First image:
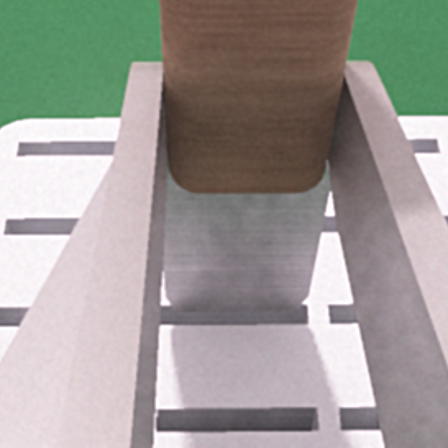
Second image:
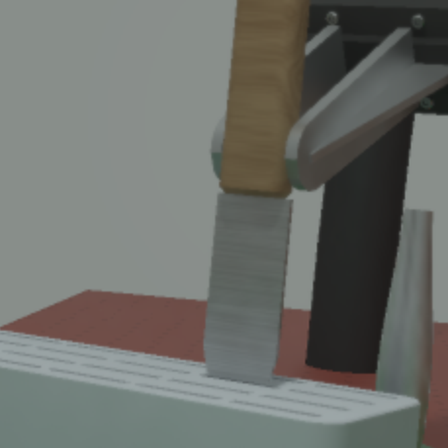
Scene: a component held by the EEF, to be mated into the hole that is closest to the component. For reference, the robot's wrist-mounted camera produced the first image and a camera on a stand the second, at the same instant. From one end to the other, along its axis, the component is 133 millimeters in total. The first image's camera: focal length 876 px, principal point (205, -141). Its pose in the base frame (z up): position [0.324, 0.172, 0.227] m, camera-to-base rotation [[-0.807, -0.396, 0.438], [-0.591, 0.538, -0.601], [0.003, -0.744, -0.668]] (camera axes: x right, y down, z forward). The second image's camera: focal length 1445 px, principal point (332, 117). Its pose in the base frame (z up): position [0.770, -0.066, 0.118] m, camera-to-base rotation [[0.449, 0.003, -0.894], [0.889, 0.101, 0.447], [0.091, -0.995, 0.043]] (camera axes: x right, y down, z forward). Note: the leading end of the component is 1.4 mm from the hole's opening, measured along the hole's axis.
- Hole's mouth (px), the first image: (234, 314)
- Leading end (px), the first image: (235, 309)
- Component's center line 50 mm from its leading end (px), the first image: (244, 177)
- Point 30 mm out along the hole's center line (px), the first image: (238, 243)
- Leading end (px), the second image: (238, 376)
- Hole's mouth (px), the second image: (239, 381)
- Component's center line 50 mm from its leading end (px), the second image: (253, 215)
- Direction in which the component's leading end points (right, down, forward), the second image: [-0.09, 0.99, -0.04]
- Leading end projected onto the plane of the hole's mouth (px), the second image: (237, 381)
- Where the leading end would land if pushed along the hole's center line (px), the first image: (235, 312)
